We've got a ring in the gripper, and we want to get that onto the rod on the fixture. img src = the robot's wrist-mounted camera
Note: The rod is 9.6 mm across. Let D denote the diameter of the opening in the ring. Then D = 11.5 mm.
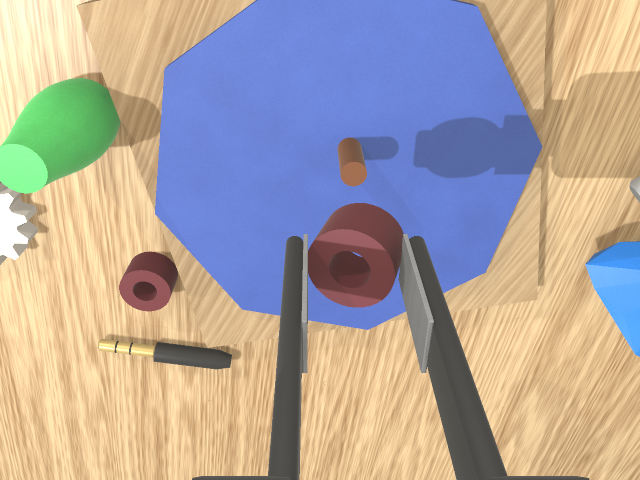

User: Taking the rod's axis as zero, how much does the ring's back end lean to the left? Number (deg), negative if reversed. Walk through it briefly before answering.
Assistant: Leading end at (364, 240)
10 mm back along its center line: (355, 257)
If it were straight, that would be at (367, 259)
The difference has a component of 11.3 px to the left
At about 3.66 px/mm, that's 11.3 / 3.66 = 3.1 mm
Its back end leans asin(3.1 / 10) = 18° that way, so its leading end points to the right
=> 18
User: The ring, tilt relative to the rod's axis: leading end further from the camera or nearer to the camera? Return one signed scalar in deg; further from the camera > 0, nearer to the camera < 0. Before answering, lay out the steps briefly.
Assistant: Leading end at (364, 240)
10 mm back along its center line: (355, 257)
If it were straight, that would be at (367, 259)
The difference has a component of 2.3 px nearer to the camera
At about 3.05 px/mm, that's 2.3 / 3.05 = 0.8 mm
Its back end leans asin(0.8 / 10) = 5° that way, so its leading end points further from the camera
=> 5
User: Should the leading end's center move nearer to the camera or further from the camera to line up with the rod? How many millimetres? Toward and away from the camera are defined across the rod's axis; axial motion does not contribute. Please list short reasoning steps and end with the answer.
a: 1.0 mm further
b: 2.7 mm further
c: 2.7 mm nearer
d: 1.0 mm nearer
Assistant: Leading end at (364, 240), rod at (353, 174)
Gap along the axis ≈ 44.5 mm
Pushed straight on, it lands at (353, 176)
Its miss has a component of 2.6 px further from the camera
Scale that way ≈ 2.53 px/mm
Offset = 2.6 / 2.53 = 1.0 mm
=> d
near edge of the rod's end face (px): (351, 162)
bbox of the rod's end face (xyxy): [340, 161, 367, 186]
